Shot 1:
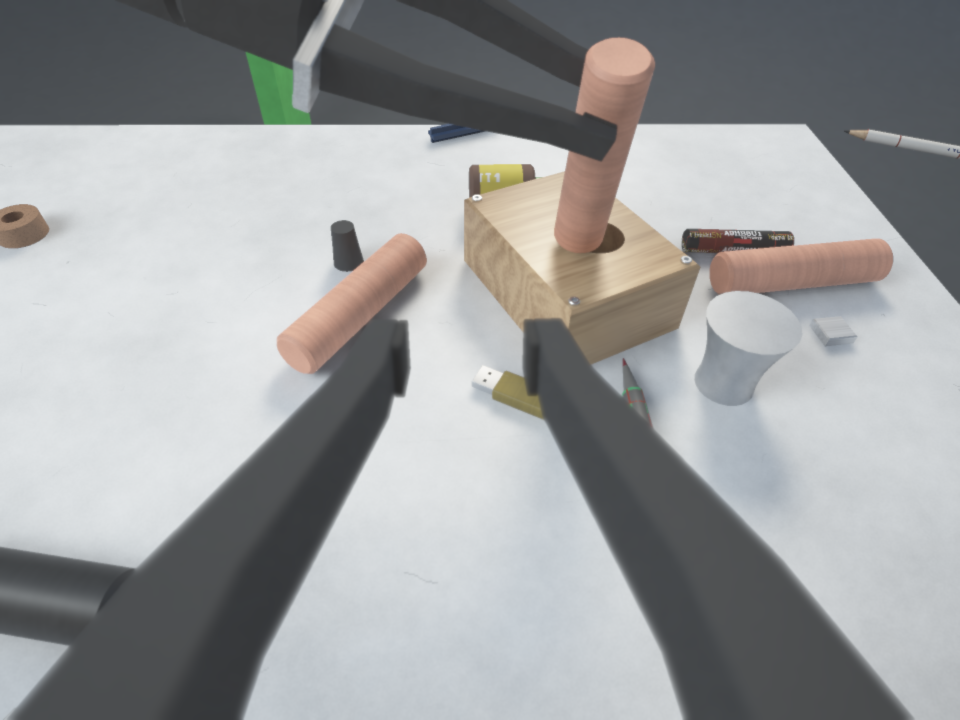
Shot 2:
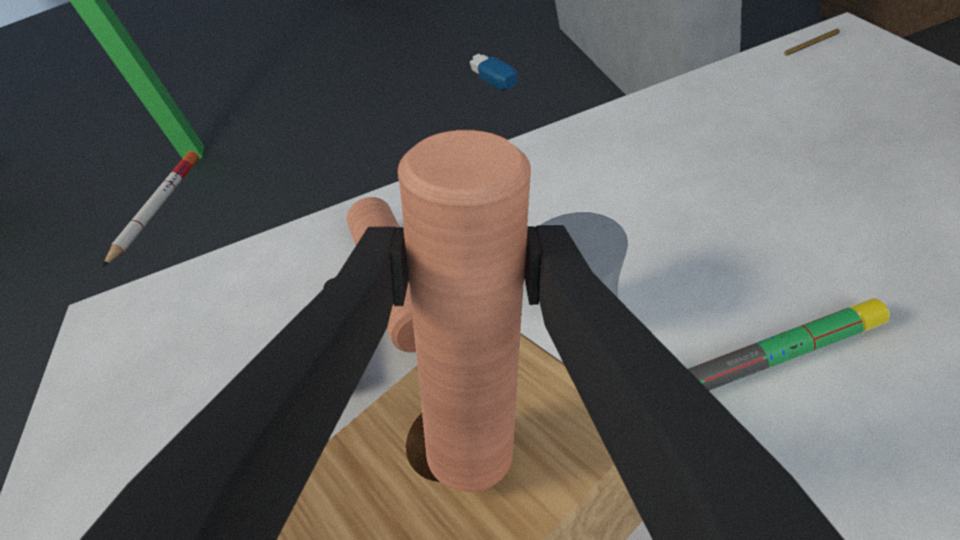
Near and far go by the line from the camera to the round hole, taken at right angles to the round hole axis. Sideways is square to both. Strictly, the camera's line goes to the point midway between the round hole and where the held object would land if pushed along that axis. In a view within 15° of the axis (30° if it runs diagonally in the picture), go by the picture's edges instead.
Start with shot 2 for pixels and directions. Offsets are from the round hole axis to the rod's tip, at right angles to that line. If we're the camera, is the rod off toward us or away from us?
toward us
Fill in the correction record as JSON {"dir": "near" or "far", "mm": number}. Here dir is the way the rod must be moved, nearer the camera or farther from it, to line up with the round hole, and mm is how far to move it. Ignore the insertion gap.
{"dir": "far", "mm": 11.7}
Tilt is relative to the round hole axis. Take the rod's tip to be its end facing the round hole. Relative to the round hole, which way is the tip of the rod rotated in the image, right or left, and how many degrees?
Left, 15 degrees
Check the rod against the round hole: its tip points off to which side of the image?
Left
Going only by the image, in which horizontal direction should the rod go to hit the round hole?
Leftward
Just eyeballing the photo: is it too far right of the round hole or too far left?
It's too far right.
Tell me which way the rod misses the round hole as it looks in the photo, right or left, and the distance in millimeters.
Right, 2.4 millimeters
